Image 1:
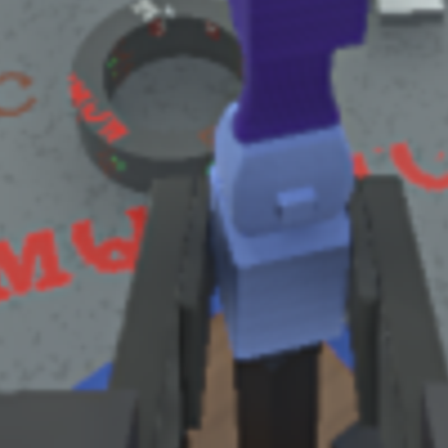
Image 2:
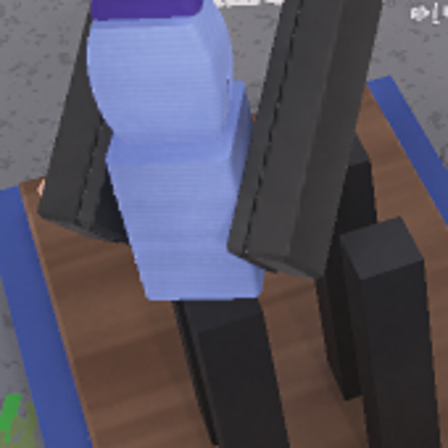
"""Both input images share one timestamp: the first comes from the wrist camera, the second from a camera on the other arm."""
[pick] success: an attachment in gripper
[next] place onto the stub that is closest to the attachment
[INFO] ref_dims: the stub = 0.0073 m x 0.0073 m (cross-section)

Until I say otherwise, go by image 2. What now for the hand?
Twist the attachment 24.0 deg anticlockwise, as seen from its top. Then slide it straight on.
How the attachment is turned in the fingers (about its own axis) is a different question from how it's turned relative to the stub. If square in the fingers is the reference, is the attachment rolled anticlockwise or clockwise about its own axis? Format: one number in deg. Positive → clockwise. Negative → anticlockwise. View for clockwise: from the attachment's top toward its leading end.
-13.9
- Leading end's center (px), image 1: x=275, y=299
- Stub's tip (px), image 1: x=276, y=328
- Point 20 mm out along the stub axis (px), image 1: x=274, y=229
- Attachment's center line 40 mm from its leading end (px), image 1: x=288, y=71
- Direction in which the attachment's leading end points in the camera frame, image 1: [-0.04, 0.70, 0.71]
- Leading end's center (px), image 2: x=211, y=258
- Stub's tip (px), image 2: x=220, y=298
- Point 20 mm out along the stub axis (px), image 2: x=190, y=163
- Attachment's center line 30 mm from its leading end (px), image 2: x=153, y=30
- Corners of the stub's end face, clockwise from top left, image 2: x=179, y=286, x=244, y=265, x=263, y=311, x=196, y=333
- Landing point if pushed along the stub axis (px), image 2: x=220, y=298
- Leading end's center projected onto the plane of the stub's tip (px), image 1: x=276, y=328
